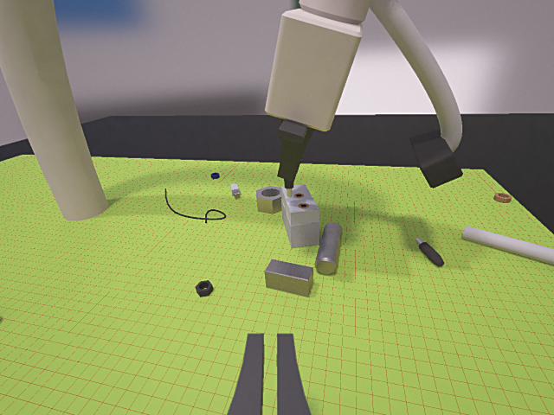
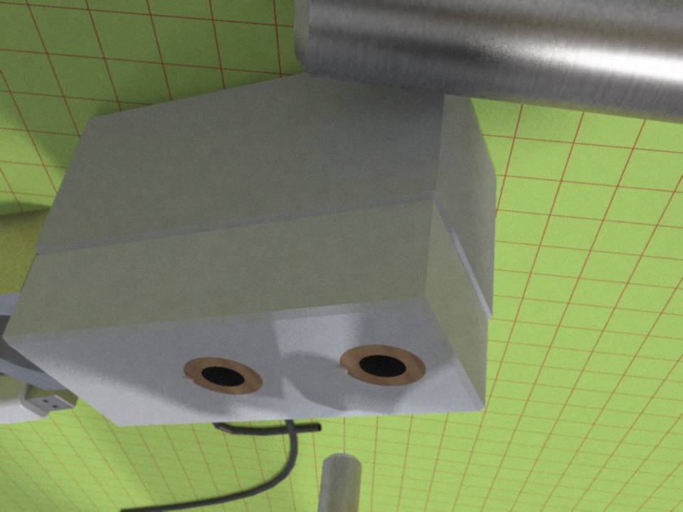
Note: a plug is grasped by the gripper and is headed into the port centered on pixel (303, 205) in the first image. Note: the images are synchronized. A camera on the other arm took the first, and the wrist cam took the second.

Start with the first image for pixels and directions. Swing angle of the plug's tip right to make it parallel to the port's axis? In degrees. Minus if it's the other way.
-1

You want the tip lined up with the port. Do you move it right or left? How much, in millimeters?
right, 13.9 mm

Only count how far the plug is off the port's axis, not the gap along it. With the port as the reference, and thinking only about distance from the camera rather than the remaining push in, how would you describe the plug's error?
Further from the camera than the target

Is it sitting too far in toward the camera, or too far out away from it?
Too far out away from it

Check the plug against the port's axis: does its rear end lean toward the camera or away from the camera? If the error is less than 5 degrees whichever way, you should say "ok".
ok

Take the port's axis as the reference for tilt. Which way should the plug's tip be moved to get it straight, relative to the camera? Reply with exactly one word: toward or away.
toward
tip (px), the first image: x=289, y=196
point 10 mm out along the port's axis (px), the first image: x=303, y=196
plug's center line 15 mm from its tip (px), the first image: x=289, y=183
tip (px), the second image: x=343, y=458
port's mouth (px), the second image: x=382, y=366
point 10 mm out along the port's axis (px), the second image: x=374, y=438
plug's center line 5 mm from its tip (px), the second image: x=339, y=493
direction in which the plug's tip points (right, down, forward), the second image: [0.09, -0.83, 0.55]
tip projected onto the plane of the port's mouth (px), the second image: x=349, y=410
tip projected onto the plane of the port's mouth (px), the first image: x=290, y=202

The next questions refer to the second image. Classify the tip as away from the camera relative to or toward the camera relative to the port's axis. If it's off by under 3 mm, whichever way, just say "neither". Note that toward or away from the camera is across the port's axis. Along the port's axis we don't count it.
away

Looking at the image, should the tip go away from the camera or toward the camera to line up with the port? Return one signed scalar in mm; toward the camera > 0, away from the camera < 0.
15.1

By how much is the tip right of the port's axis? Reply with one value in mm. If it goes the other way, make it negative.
-3.7
